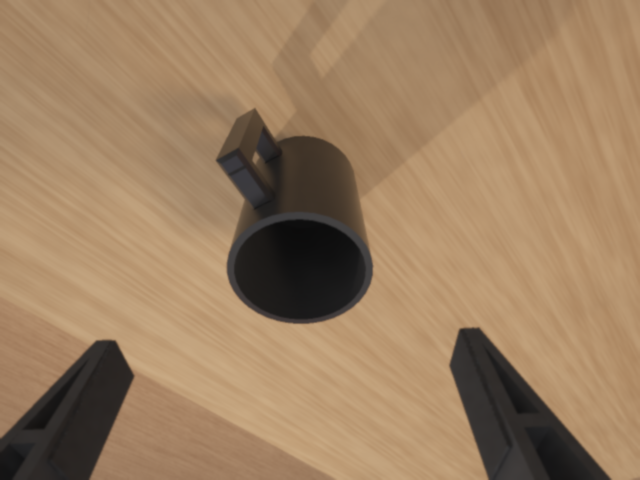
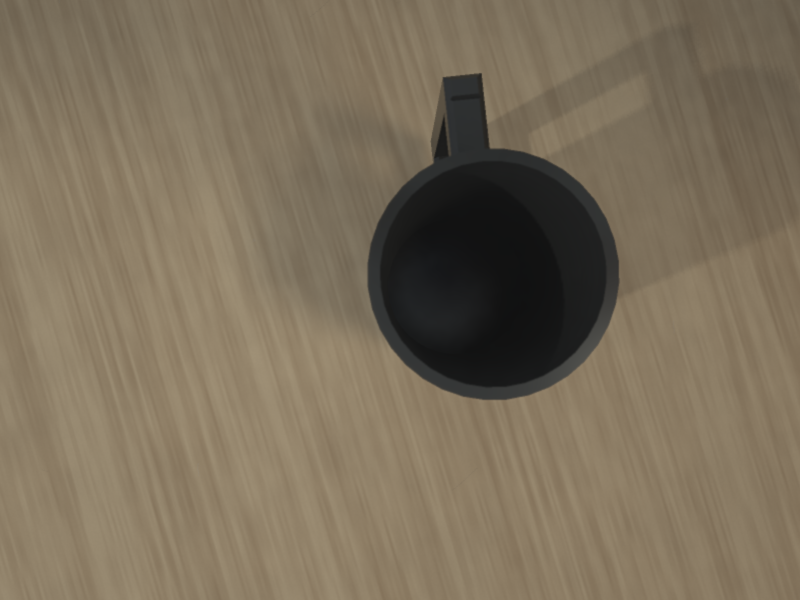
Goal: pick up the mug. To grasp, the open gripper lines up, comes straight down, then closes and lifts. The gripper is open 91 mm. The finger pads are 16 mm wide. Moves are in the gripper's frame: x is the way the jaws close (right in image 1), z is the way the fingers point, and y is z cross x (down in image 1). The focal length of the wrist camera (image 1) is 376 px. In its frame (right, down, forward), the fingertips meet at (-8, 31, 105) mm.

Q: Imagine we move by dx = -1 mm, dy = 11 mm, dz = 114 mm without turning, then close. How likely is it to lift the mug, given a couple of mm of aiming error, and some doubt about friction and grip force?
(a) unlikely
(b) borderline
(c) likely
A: b
